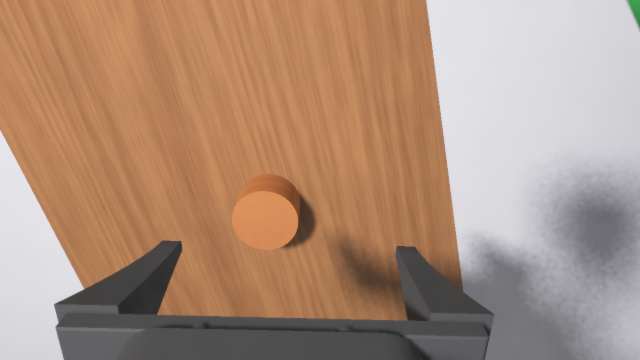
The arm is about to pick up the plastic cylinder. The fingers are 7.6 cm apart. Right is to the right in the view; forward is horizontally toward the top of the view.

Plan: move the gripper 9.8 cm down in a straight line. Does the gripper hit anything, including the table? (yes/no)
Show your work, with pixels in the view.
Path of the gripper's tip: (288, 247) to (301, 154)
Height above the table: 14.8 cm to 4.9 cm
Nothing is in the way.
Answer: no
